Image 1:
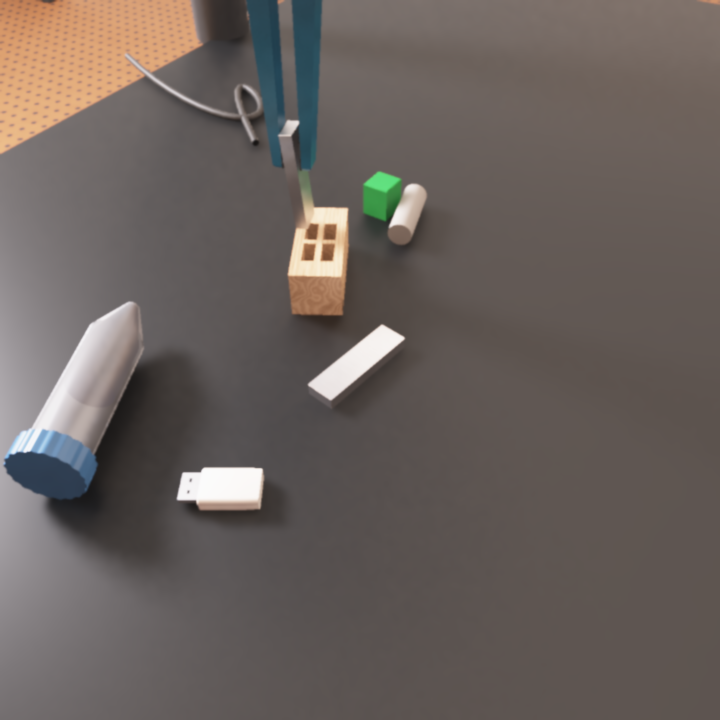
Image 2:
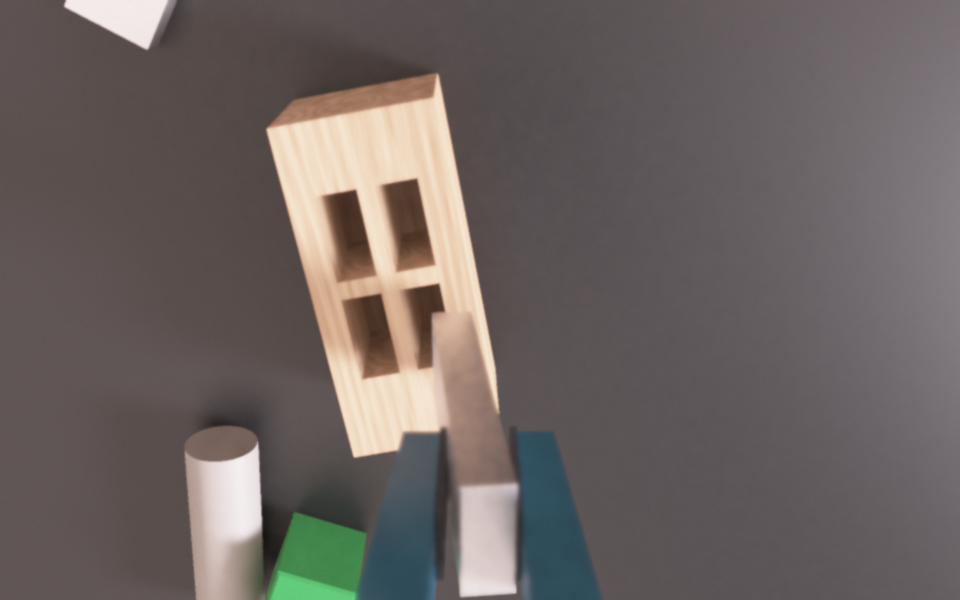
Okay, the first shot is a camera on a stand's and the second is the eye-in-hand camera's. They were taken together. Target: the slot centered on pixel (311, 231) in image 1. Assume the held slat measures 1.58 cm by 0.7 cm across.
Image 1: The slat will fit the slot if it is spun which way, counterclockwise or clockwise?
counterclockwise
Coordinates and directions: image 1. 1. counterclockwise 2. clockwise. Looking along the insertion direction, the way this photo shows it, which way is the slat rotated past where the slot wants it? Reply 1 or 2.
2
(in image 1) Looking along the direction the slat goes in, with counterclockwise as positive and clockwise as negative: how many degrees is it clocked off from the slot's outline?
-10°
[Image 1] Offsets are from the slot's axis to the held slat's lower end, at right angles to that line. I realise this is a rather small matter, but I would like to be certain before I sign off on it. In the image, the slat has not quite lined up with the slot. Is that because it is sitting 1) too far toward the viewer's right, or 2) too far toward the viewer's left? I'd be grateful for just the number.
2
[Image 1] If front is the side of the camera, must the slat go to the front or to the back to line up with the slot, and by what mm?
To the front, 4.3 mm.
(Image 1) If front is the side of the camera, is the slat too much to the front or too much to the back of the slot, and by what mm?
Too much to the back, 4.3 mm.
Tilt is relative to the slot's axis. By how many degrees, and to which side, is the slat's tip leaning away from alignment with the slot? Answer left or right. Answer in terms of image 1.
5 degrees, right
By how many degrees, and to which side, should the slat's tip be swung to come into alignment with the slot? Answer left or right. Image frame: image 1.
5 degrees, left
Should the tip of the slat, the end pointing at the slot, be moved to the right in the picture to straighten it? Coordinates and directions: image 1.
No
